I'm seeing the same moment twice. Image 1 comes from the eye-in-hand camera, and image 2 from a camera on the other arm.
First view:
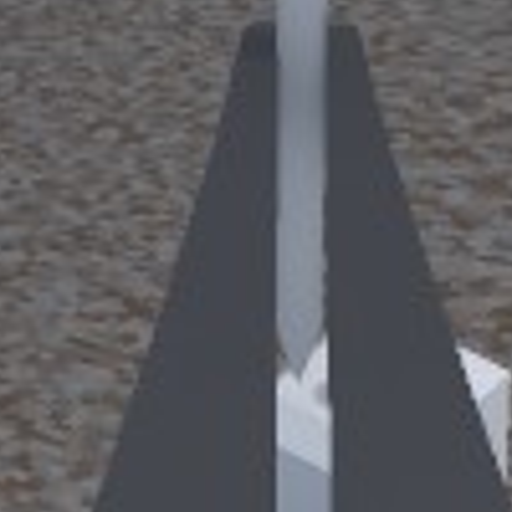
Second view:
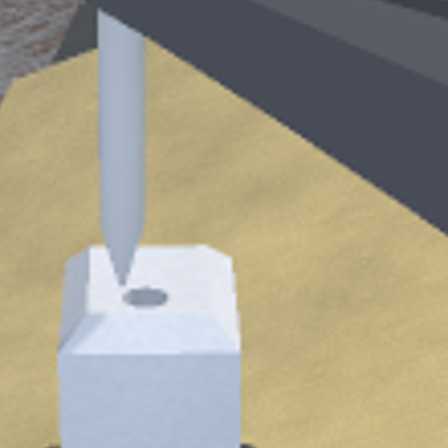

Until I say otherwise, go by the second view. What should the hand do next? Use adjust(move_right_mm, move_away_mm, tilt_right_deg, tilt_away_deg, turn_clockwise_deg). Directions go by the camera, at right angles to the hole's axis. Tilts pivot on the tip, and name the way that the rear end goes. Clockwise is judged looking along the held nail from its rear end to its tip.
adjust(1.9, 2.7, 0, -1, 0)

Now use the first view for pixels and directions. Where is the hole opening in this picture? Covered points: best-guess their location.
[338, 394]

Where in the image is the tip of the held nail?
[298, 378]

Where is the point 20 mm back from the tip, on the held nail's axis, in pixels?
[300, 165]

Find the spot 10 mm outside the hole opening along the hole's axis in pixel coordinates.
[338, 292]

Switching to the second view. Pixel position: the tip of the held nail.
[122, 285]

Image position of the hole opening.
[145, 297]

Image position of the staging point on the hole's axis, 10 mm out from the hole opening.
[144, 183]

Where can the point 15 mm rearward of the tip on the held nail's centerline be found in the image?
[120, 105]

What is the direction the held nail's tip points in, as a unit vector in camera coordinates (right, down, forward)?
[0.00, 0.89, 0.47]

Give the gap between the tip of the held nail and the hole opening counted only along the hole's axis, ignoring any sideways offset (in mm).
2.4 mm

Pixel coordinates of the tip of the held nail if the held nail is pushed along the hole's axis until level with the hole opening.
[122, 312]

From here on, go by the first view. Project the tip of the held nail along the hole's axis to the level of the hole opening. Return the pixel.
[298, 402]

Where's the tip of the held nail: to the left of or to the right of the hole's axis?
left
